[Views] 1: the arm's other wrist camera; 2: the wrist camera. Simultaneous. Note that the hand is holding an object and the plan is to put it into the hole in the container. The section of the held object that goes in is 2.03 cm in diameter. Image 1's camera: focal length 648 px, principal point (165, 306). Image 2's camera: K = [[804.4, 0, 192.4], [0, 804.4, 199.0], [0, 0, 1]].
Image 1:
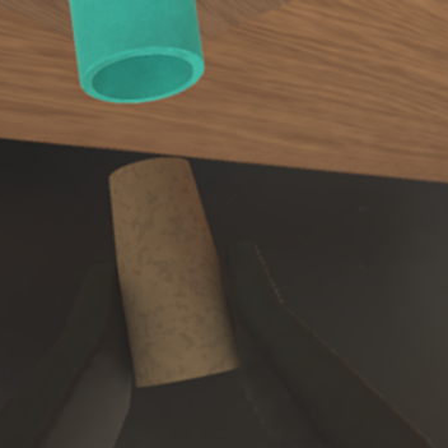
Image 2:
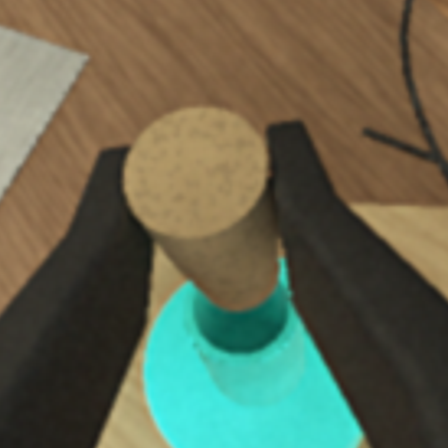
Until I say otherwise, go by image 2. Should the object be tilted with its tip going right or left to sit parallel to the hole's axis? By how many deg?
Left, 3°
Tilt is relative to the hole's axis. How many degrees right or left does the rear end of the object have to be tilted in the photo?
3° right.
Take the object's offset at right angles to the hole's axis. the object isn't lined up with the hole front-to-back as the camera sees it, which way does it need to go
forward, toward the camera
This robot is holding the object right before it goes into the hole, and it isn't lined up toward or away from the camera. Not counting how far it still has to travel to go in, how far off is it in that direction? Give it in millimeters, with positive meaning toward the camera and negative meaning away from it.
-1 mm
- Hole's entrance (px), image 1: (142, 78)
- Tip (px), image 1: (149, 171)
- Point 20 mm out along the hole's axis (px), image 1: (156, 175)
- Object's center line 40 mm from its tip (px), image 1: (188, 367)
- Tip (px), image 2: (238, 269)
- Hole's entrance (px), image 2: (240, 307)
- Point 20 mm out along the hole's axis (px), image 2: (231, 274)
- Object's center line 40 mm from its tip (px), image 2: (196, 175)
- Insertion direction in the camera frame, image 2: [0.15, 0.43, 0.89]
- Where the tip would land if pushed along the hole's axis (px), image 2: (246, 300)
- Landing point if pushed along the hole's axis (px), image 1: (136, 82)
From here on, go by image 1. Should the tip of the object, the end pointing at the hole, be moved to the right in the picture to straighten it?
Yes
